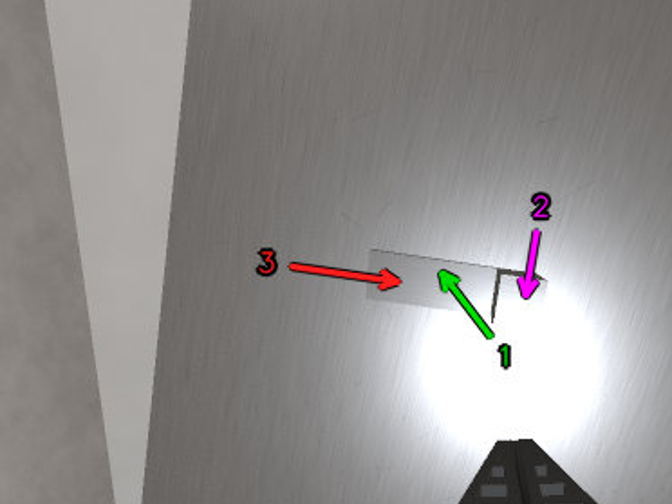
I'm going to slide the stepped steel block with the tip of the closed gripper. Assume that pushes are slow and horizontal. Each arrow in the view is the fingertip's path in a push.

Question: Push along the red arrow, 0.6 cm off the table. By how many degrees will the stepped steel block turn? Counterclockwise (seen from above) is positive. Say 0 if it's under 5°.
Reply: 0

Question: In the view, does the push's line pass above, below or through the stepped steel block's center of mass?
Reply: Through it
